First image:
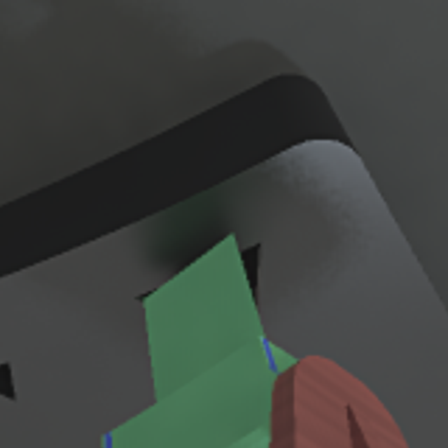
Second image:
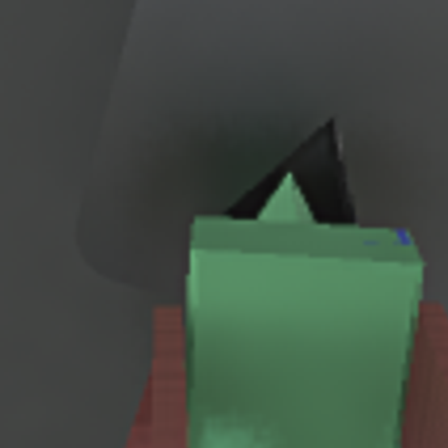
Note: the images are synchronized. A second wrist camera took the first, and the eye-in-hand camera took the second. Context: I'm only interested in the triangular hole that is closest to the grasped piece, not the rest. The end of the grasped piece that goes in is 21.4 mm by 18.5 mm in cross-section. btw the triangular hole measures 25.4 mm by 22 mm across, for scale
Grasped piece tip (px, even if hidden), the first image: (210, 282)
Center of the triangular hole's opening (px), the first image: (217, 297)
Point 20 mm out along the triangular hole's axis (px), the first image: (230, 369)
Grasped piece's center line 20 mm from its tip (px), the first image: (228, 356)
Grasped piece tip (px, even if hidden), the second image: (284, 242)
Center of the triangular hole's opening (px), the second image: (305, 201)
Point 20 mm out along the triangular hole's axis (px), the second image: (316, 241)
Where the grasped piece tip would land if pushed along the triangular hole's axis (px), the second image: (282, 235)
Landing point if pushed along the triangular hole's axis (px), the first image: (208, 270)
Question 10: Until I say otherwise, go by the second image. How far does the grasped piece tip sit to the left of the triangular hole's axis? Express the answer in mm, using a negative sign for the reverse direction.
5
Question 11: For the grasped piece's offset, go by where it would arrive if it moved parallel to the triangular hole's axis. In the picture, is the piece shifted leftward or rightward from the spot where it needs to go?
It's shifted leftward.
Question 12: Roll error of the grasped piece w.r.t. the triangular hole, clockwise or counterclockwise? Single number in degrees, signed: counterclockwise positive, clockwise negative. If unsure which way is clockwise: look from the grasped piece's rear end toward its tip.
13.8
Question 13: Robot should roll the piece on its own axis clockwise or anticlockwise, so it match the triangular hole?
clockwise
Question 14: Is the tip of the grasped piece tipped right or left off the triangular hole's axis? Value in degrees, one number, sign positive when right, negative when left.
1.3
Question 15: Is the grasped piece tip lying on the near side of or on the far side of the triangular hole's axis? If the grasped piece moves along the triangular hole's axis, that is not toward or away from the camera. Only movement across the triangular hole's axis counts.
Far side
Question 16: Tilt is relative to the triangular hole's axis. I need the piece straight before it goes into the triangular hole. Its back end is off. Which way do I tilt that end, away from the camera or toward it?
Away from the camera.
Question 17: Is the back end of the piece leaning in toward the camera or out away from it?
toward
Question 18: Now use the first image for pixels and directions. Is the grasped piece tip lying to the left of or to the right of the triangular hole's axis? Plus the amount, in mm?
Left, 1 mm
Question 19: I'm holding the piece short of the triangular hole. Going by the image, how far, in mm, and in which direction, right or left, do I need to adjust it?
1 mm, right
